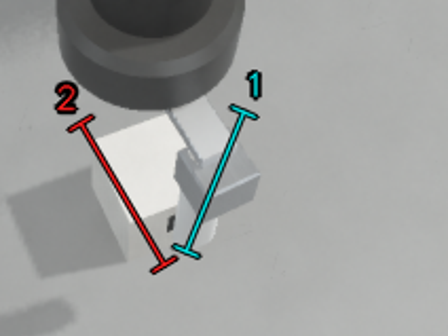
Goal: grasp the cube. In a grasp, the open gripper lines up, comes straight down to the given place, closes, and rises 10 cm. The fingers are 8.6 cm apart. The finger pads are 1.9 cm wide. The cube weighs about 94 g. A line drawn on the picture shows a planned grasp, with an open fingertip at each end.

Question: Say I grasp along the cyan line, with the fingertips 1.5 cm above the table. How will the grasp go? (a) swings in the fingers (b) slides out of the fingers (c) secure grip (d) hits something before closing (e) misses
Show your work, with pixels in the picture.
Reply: Open fingertips: (186, 251) and (243, 112)
Way in: clear.
The fingers overlap it by 3.2 cm from their tips.
They meet a corner or a slope.
That's too steep for friction to hold.
Answer: b
